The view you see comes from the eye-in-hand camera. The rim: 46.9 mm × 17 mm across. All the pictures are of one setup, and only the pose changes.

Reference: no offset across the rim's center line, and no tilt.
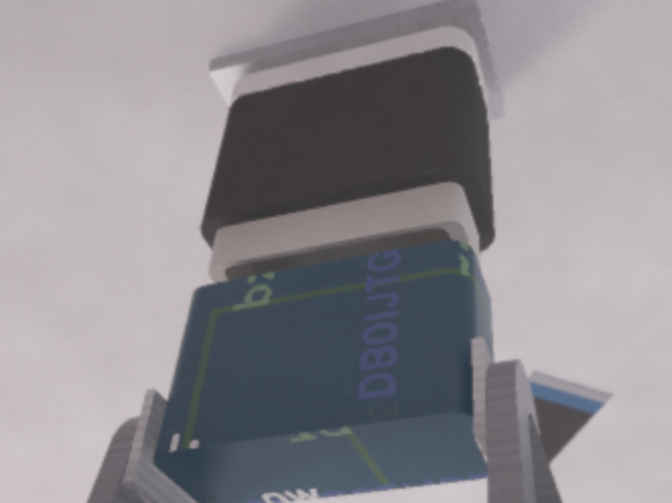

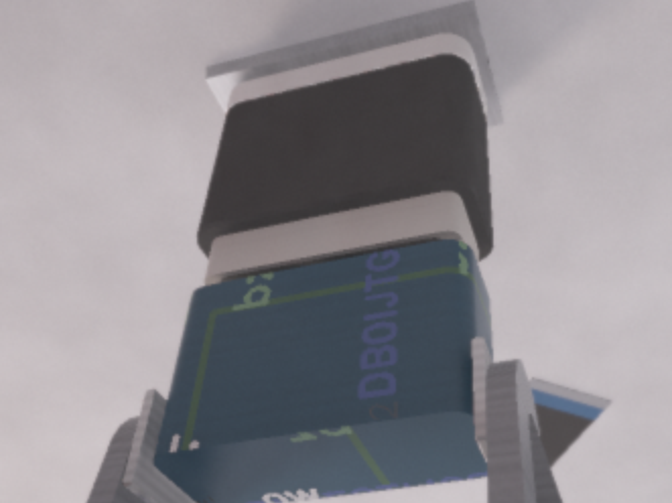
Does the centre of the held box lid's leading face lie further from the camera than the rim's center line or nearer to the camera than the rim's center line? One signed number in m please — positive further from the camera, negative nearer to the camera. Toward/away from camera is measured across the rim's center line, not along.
0.0000
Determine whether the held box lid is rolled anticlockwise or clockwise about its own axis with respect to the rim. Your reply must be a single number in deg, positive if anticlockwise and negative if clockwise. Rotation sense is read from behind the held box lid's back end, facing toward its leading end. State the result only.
0
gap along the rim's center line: 0.0034 m

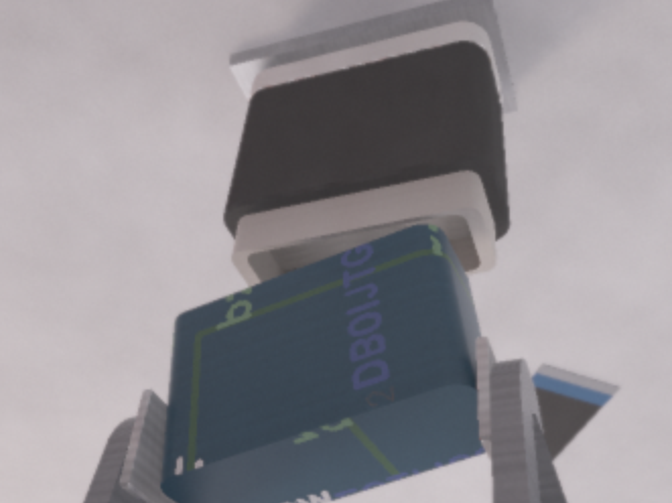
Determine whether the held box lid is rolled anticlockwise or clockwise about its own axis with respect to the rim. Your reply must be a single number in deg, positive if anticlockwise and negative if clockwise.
5
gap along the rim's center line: 0.0104 m

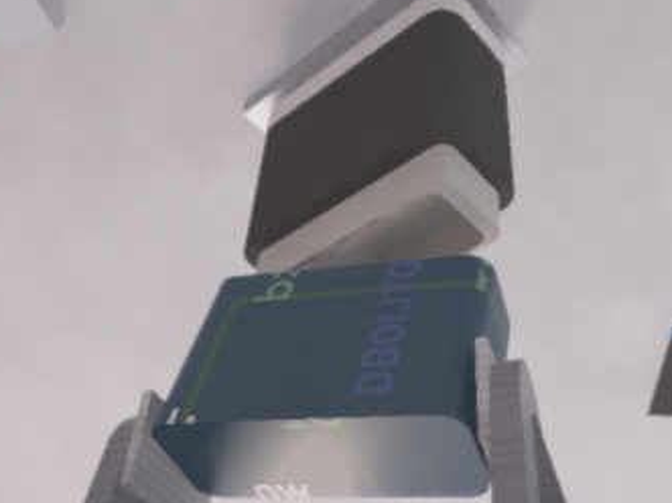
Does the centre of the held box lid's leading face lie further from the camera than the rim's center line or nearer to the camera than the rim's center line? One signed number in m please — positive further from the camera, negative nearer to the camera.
0.0023
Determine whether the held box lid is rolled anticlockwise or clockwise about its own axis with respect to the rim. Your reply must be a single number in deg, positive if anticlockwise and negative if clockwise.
-23
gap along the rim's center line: 0.0077 m

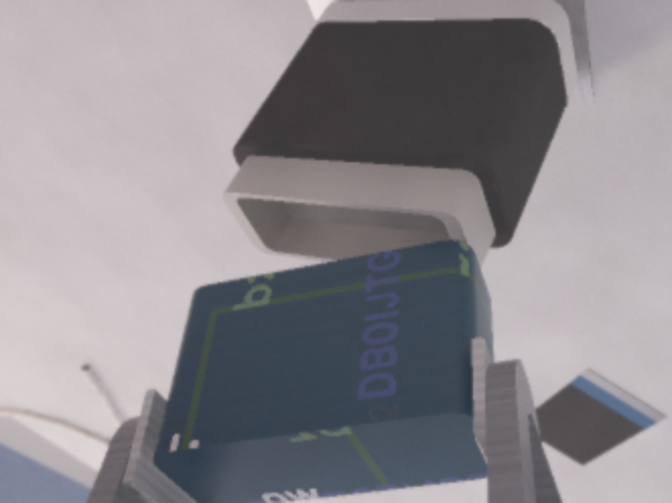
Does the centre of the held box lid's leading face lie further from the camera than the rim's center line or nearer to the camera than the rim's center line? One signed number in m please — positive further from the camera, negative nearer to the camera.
0.0044
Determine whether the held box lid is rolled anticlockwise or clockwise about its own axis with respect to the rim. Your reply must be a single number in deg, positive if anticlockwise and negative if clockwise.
0
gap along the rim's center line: 0.0092 m

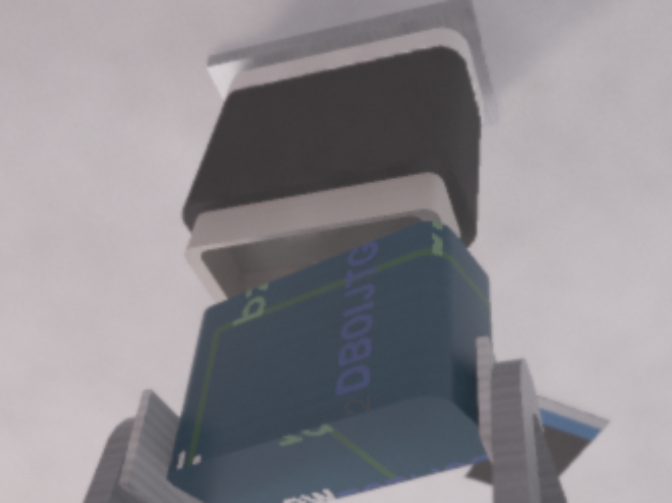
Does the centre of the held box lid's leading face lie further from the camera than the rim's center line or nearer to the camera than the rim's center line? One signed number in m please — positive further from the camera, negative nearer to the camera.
0.0018
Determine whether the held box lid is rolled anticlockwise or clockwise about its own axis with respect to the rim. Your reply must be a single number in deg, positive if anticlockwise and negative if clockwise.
14
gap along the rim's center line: 0.0056 m

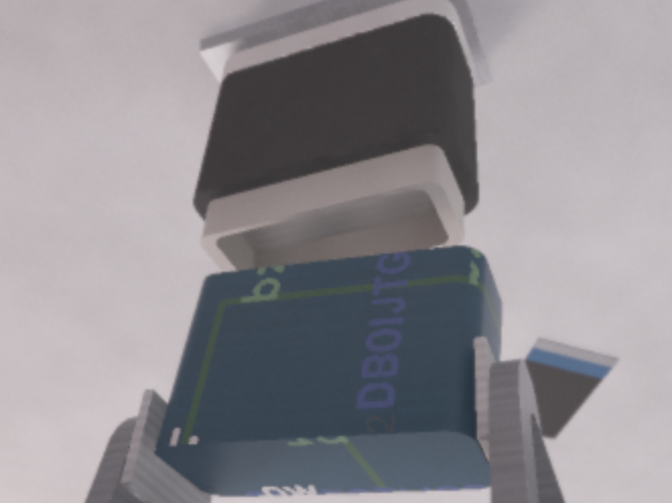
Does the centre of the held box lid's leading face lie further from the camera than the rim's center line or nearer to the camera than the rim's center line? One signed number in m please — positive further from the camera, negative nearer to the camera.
-0.0017
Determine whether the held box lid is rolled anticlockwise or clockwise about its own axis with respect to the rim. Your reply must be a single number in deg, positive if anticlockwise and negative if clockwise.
-3
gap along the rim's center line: 0.0133 m

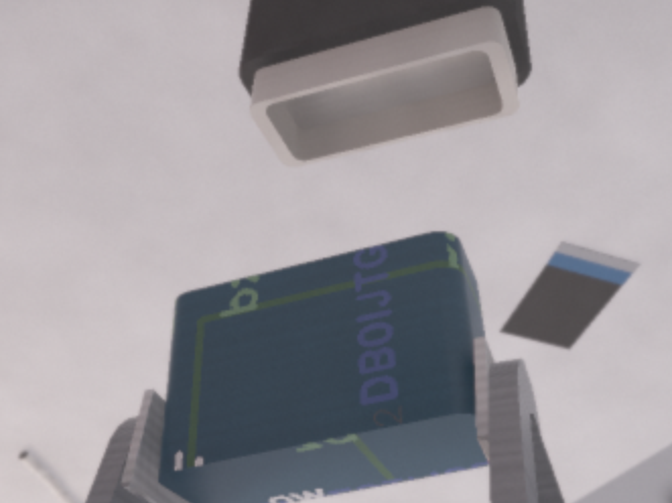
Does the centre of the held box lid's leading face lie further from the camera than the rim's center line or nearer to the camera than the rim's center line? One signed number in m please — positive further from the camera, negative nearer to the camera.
0.0139
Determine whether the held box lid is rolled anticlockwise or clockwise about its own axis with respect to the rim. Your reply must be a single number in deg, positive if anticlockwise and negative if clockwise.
-2
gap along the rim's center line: 0.0313 m
